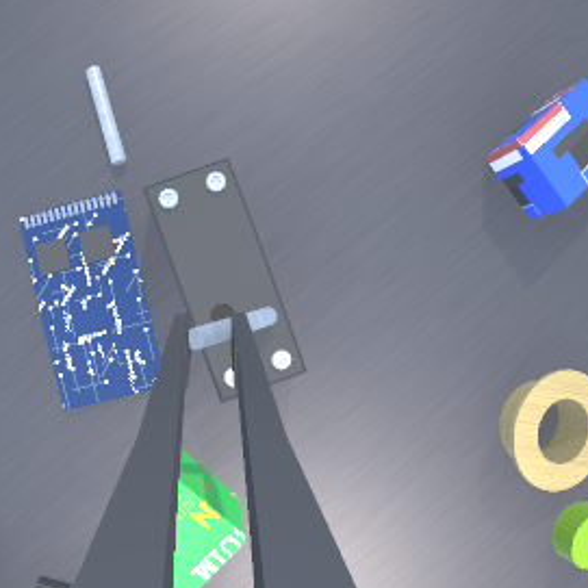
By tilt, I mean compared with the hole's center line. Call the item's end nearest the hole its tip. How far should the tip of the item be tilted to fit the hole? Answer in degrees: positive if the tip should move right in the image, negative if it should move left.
-33°

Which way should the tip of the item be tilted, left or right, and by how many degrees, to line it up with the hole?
Left, 33 degrees

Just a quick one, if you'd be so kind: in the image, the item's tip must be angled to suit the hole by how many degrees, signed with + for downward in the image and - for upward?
+8°

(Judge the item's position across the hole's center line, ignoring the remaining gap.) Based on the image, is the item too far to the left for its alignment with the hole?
No

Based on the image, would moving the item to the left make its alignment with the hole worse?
No
